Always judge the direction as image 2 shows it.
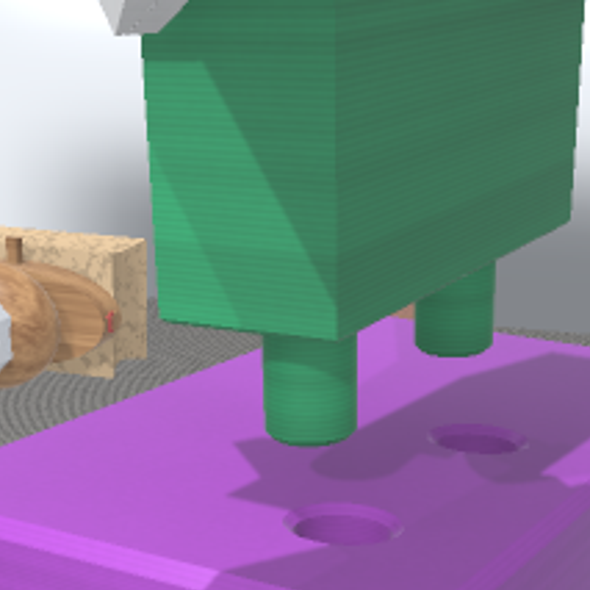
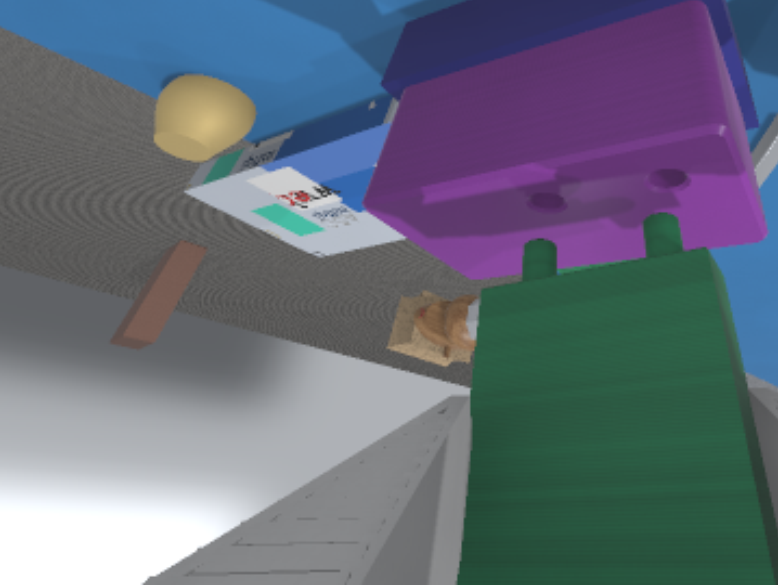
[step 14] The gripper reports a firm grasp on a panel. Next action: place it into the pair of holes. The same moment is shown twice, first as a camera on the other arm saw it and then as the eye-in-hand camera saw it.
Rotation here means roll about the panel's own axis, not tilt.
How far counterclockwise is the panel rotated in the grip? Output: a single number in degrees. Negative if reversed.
23
